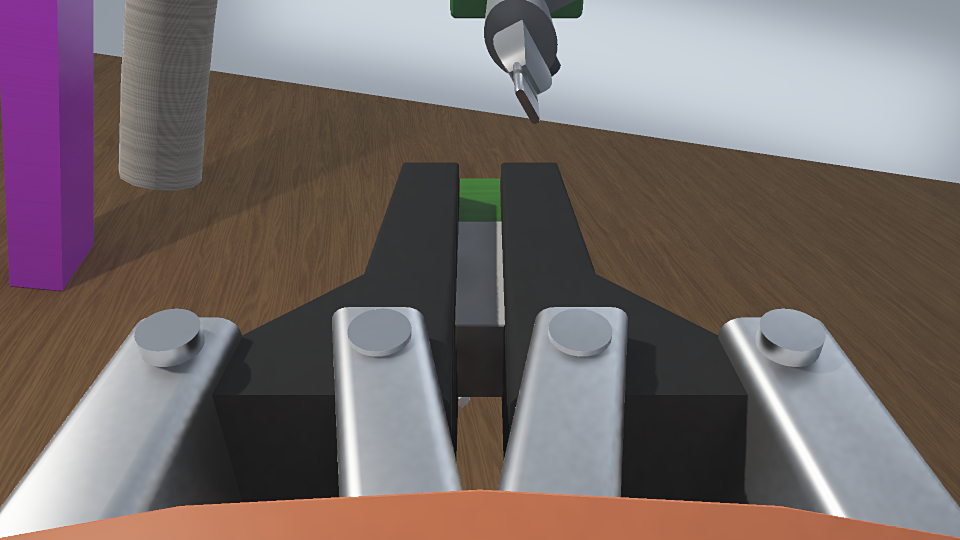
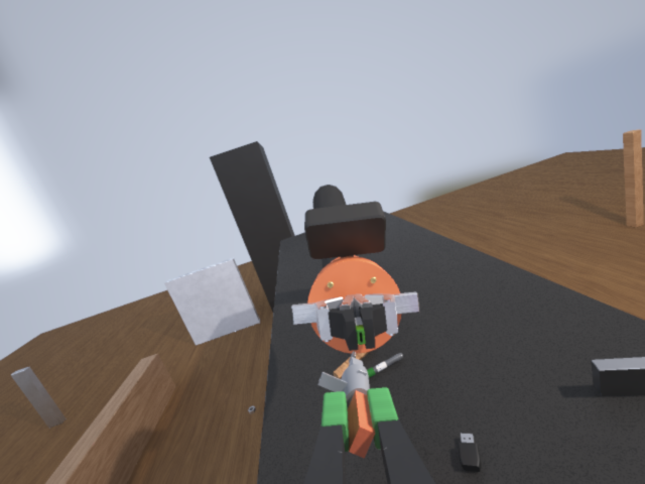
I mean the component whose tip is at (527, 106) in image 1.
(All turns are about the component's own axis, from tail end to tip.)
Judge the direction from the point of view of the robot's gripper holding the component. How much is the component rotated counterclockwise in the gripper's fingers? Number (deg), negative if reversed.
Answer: -29
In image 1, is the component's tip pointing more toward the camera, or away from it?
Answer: Toward
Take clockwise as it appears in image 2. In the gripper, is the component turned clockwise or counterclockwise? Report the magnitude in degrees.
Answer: Clockwise, 29°
